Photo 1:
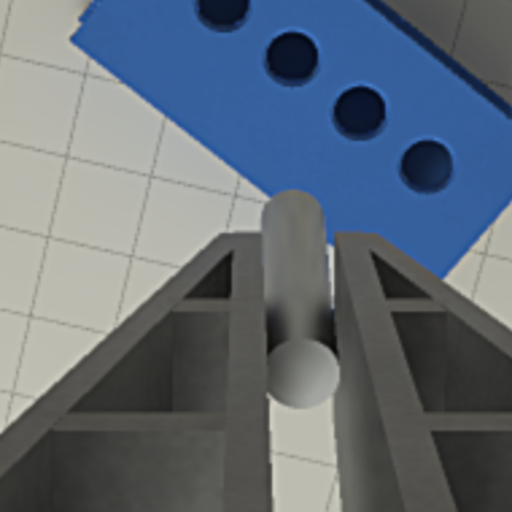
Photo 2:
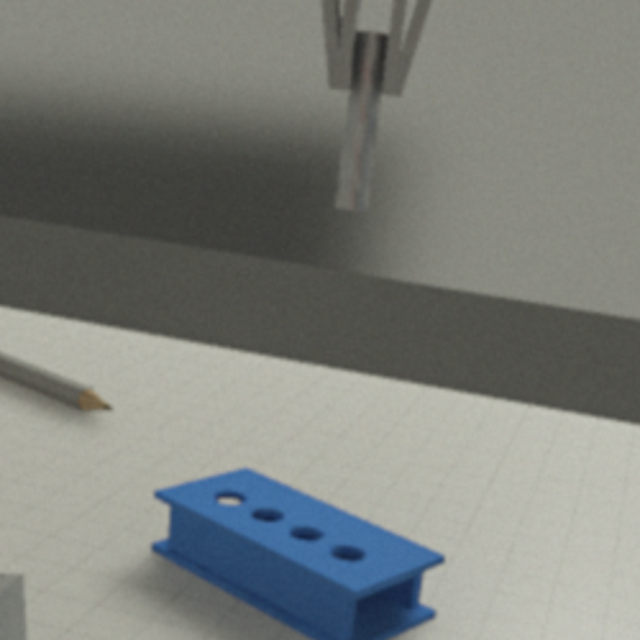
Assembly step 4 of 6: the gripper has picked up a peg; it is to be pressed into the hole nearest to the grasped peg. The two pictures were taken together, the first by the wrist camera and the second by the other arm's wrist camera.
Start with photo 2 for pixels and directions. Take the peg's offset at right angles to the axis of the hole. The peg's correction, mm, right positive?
-1.7 mm
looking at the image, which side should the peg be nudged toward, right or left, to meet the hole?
left
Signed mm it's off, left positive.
-1.7 mm
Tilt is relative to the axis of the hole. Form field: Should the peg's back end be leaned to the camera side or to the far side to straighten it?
The back end should be leaned 4° to the camera side.
